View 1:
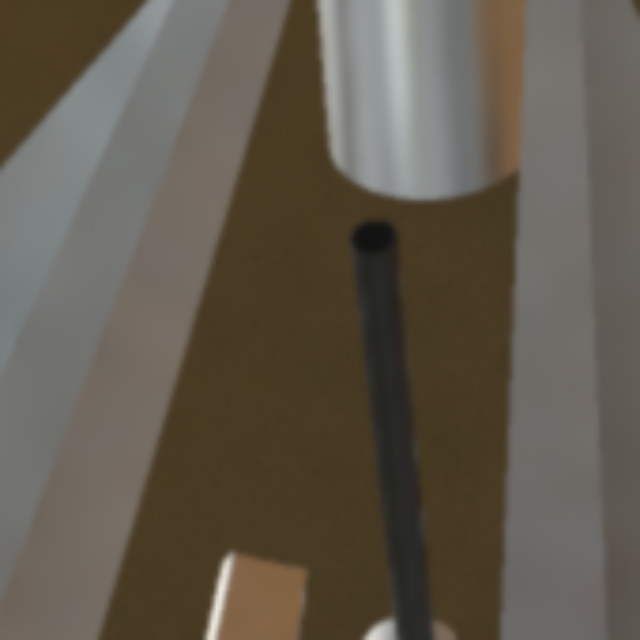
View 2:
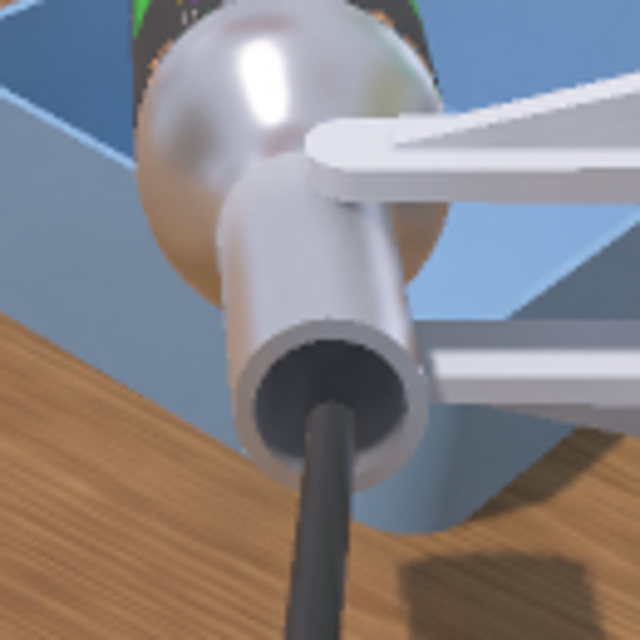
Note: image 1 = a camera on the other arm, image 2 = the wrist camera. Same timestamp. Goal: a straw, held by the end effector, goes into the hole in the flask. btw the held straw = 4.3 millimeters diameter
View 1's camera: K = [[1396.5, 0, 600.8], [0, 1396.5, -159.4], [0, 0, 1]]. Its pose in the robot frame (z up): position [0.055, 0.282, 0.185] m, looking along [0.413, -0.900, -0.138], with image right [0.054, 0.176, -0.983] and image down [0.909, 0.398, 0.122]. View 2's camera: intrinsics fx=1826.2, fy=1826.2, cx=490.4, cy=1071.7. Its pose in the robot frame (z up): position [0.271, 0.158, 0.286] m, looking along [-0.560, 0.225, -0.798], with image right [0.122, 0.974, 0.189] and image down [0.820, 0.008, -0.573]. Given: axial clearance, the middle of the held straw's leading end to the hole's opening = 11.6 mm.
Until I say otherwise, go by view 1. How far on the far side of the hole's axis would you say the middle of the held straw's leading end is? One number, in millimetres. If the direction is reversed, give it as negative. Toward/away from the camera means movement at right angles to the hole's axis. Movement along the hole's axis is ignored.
1.3
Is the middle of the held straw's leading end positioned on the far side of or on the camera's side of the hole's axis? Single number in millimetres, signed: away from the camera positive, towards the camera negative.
1.3
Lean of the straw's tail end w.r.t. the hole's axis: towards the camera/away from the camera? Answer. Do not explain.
away
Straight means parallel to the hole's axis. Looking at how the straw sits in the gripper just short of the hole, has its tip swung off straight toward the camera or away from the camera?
Its tip has swung 8° toward the camera.
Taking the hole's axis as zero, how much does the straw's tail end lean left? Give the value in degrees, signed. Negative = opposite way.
-1
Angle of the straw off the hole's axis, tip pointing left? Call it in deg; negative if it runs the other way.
1
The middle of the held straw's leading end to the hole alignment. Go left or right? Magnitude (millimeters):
right, 5.7 mm
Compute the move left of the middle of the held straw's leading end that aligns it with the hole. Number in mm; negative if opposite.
-5.7
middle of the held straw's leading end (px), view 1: [373, 237]
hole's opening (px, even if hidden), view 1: [433, 133]
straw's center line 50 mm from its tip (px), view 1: [407, 559]
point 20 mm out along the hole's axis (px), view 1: [441, 314]
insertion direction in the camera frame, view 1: [0.01, -0.92, -0.40]
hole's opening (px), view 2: [331, 411]
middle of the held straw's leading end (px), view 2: [333, 425]
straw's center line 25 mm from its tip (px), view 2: [314, 612]
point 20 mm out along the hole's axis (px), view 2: [350, 543]
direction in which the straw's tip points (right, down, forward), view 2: [0.00, -0.79, 0.62]
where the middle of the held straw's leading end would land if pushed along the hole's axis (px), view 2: [322, 351]
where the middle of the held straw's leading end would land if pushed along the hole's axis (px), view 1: [366, 130]
